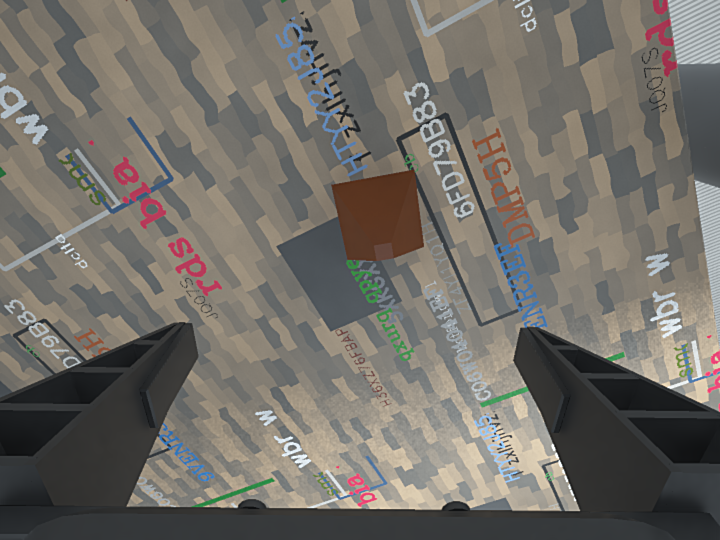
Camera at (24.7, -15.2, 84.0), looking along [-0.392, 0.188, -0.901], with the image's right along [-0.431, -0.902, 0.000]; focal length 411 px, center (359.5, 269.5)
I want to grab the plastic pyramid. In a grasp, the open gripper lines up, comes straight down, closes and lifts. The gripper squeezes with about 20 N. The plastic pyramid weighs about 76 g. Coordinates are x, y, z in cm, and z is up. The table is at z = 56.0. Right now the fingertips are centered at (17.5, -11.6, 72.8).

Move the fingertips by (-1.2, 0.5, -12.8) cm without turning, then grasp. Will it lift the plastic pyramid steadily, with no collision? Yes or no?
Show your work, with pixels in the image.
Open fingertips: (274, 235) and (444, 238)
Their height above the table: 4.0 cm
Way in: clear.
The fingers overlap it by 2.4 cm from their tips.
Width at the pads: 2.9 cm
Once gripped, the pads press on it about 20° from head-on.
Weight: about 76 g
Center of mass: (380, 225), 0.0 cm horizontally from the middle of where it's gripped
The pads can hold that.
Answer: Yes

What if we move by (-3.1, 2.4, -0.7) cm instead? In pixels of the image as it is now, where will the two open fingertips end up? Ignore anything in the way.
(199, 411) and (473, 414)

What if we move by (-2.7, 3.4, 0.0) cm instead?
(163, 427) and (447, 430)

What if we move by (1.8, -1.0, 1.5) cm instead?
(166, 310) and (549, 315)

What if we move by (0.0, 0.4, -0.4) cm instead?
(189, 338) and (500, 342)

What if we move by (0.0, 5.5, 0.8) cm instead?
(52, 411) and (365, 415)

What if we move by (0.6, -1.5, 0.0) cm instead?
(224, 308) and (556, 312)

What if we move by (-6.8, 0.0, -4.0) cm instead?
(308, 396) and (527, 398)

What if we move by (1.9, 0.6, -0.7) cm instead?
(153, 291) and (474, 295)
